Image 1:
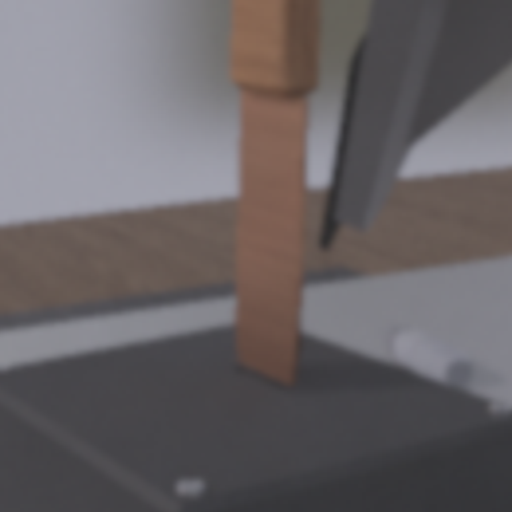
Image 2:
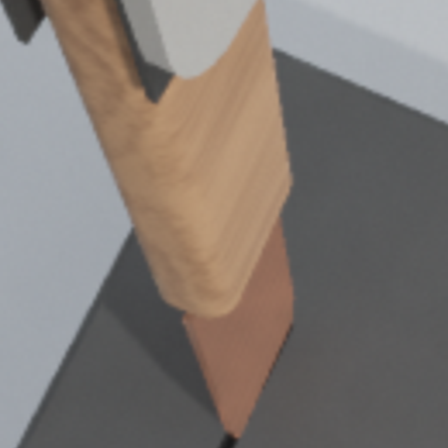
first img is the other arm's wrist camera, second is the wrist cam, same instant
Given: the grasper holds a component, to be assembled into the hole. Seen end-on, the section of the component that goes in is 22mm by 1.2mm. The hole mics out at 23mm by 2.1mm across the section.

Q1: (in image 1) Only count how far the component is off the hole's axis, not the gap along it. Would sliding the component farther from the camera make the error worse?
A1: No

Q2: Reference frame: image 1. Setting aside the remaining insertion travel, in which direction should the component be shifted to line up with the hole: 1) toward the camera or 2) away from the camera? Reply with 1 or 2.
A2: 2

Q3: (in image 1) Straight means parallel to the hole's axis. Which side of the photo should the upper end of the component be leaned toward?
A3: The left.

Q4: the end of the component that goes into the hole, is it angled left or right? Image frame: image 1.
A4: left

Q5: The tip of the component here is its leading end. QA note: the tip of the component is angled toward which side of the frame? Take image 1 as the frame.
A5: Left
